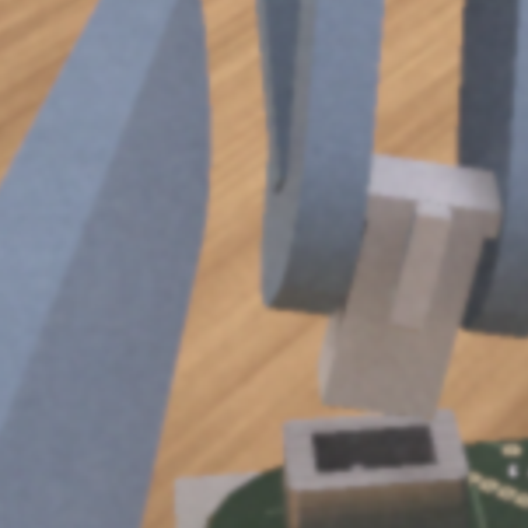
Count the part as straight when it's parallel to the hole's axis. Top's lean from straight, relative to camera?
4° toward the camera.

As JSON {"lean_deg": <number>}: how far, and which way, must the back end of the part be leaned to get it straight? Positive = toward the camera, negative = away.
{"lean_deg": -4}

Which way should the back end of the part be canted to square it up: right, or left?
It should be canted left.
